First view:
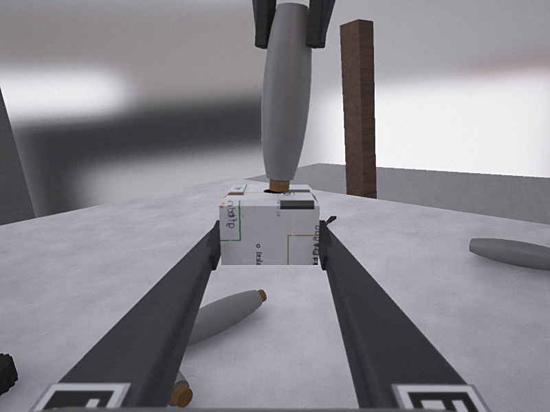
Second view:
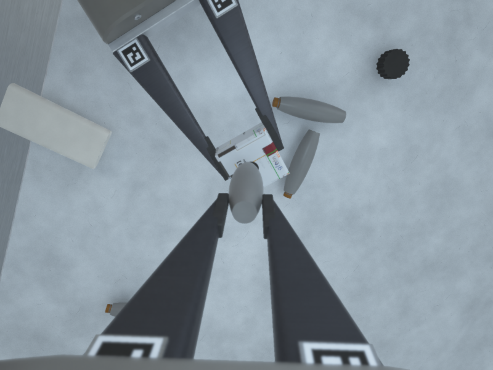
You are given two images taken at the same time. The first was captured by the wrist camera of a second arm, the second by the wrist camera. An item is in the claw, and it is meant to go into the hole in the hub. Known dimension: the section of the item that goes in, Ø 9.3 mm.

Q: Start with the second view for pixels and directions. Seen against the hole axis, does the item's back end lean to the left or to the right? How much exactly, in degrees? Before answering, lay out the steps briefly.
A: Tip at (247, 168)
50 mm back along its center line: (245, 193)
If it were straight, that would be at (253, 193)
The difference has a component of 6.9 px to the left
At about 1.72 px/mm, that's 6.9 / 1.72 = 4.0 mm
Its back end leans asin(4.0 / 50) = 5° that way, so its tip points to the right
Answer: 5 deg left
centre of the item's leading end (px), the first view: (279, 189)
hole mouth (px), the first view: (275, 191)
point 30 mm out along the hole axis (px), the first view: (275, 125)
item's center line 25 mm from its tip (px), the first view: (283, 134)
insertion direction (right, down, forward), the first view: [0.00, 0.97, 0.25]
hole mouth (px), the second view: (251, 168)
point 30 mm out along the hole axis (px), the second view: (254, 182)
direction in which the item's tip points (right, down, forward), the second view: [0.03, -0.35, 0.94]
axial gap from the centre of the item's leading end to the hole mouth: 1.1 mm
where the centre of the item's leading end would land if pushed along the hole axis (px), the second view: (247, 167)
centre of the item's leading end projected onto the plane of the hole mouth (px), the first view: (279, 191)
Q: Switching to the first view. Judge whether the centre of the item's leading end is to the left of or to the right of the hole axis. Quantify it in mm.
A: 1.8 mm right
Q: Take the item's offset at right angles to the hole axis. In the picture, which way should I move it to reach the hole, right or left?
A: left
